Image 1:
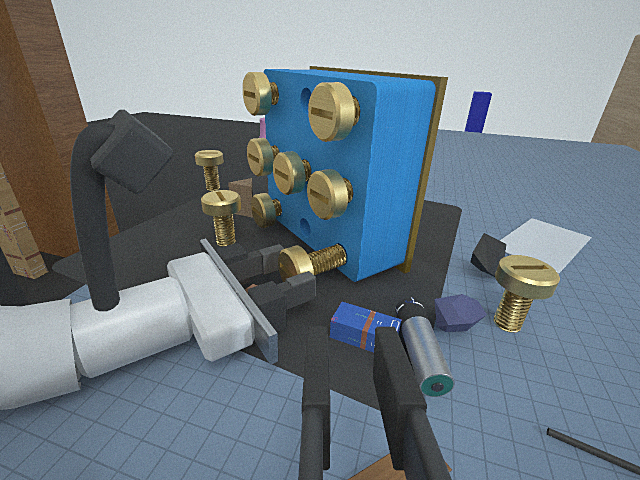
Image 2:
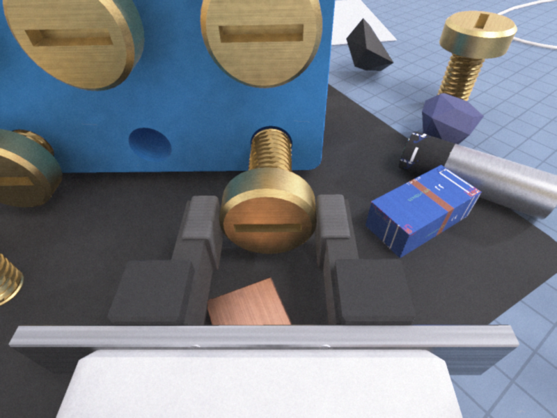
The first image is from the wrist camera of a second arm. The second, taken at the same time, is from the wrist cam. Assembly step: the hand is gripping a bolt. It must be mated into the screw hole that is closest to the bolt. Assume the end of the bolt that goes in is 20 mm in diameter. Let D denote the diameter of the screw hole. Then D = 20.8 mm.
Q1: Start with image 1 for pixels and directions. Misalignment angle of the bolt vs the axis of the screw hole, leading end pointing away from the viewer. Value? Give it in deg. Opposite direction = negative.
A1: 0
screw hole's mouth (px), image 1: [340, 254]
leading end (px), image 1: [340, 254]
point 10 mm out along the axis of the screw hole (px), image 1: [331, 257]
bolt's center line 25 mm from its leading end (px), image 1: [316, 262]
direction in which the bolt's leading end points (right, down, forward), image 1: [0.83, -0.24, 0.50]
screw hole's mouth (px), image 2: [271, 143]
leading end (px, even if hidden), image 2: [271, 144]
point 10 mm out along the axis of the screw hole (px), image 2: [270, 156]
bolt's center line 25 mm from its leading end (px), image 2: [269, 178]
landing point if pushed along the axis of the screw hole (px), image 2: [271, 144]
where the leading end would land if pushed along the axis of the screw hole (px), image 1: [340, 254]
